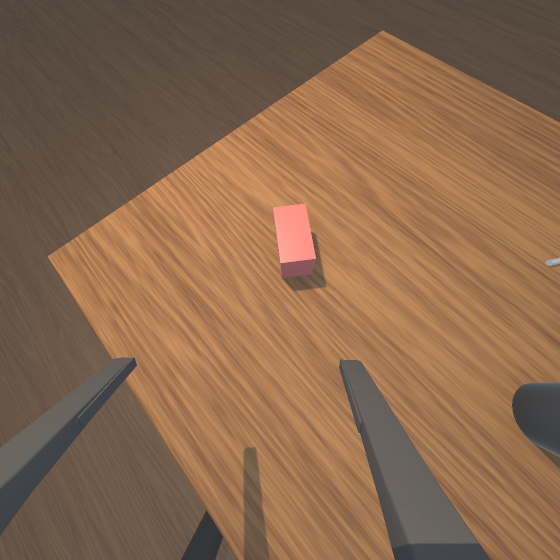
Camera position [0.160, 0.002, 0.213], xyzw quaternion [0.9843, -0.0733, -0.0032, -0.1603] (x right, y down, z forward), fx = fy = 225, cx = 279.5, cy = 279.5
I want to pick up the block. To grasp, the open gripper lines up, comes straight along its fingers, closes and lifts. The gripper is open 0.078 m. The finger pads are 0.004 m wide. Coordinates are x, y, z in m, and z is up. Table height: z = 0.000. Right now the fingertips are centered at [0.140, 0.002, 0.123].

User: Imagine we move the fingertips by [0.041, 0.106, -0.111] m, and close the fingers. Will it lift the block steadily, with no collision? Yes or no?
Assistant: Yes

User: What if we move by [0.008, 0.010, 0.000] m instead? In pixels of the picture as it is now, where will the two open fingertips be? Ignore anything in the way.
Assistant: [158, 332] and [355, 333]

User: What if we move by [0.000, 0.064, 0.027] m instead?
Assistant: [99, 177] and [315, 174]

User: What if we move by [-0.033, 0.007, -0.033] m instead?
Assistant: [114, 354] and [260, 356]

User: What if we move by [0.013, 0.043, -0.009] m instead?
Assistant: [179, 264] and [340, 263]

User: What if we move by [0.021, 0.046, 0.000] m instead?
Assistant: [187, 247] and [361, 245]

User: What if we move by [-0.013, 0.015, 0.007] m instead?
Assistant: [90, 326] and [299, 327]

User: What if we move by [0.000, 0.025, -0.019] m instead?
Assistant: [162, 307] and [319, 307]

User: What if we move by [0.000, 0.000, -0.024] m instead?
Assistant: [167, 359] and [328, 361]
